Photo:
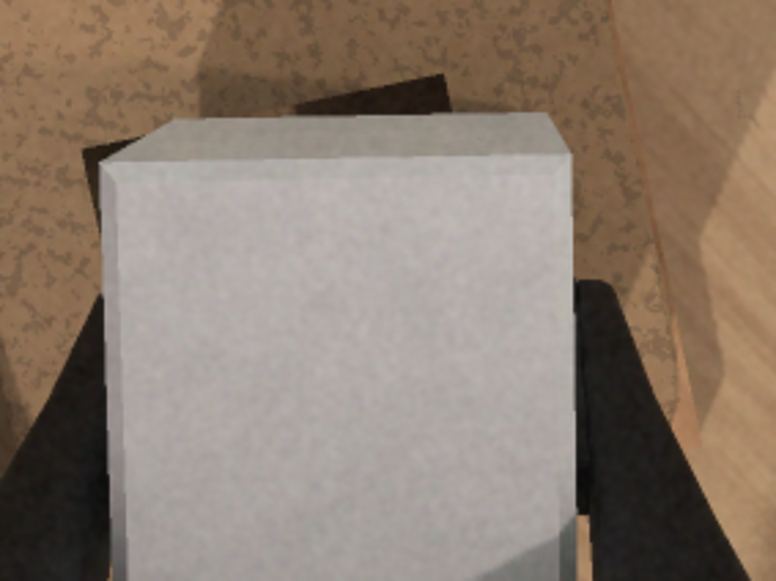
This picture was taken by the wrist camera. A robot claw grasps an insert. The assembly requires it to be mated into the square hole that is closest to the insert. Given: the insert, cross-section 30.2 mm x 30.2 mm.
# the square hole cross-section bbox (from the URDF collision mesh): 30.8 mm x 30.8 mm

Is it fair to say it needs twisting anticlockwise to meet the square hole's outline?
Yes

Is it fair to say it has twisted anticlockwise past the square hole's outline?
No

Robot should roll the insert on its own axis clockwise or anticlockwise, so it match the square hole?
anticlockwise

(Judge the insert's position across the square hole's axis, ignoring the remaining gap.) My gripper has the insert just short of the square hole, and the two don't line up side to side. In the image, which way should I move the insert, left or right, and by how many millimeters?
Left, 5.4 mm
